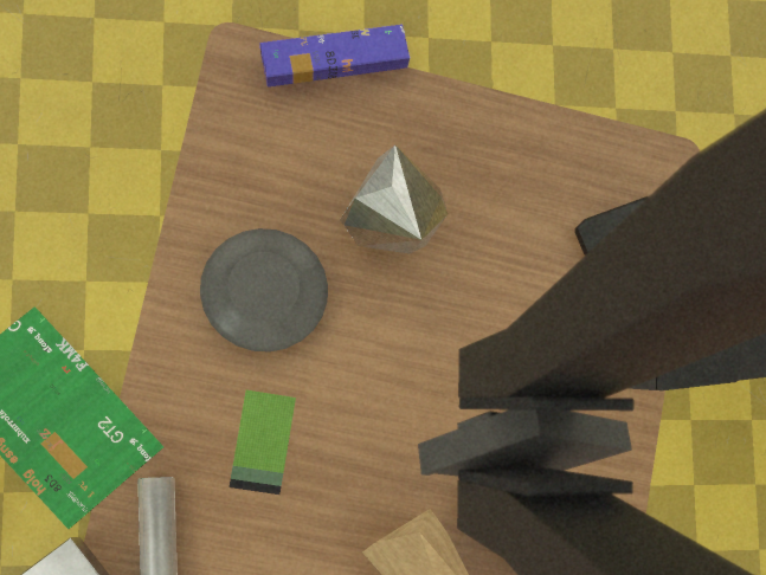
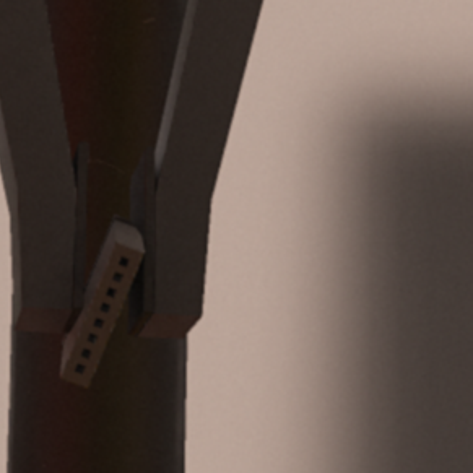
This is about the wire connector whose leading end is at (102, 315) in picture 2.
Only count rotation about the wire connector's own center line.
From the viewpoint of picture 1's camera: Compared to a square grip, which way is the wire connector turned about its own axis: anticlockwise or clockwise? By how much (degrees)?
16.9° anticlockwise

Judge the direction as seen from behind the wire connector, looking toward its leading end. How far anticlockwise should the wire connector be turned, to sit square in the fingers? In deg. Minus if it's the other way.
-16.9
